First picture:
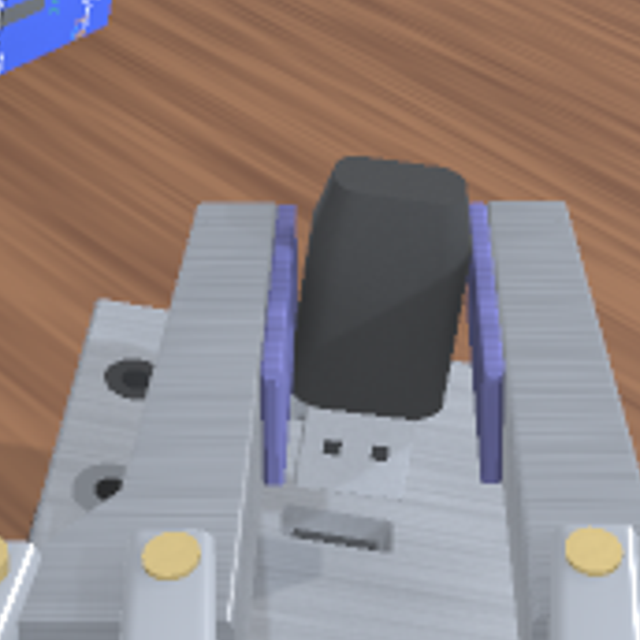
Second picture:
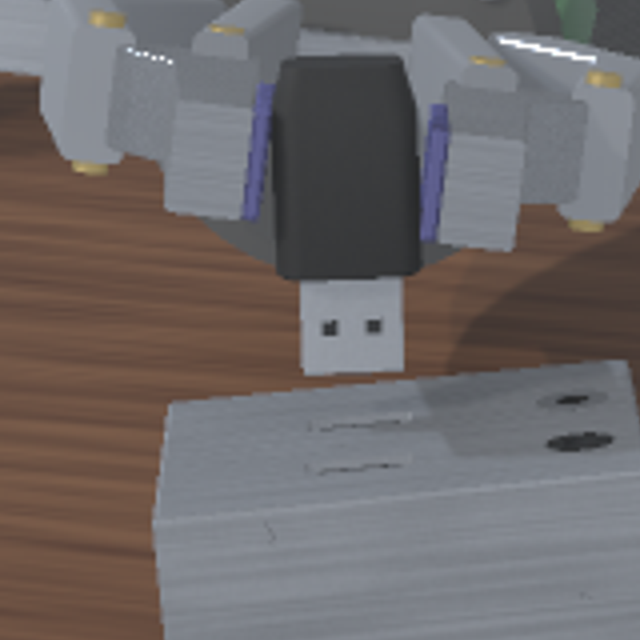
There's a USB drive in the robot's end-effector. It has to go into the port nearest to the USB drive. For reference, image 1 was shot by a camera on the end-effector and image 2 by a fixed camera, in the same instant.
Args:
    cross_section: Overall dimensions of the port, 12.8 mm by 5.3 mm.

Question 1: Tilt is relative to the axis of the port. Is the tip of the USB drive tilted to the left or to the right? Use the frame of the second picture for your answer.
The tip is tilted to the left.
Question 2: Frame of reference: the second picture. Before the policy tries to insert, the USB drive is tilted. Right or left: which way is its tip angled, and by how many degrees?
Left, 3.2 degrees
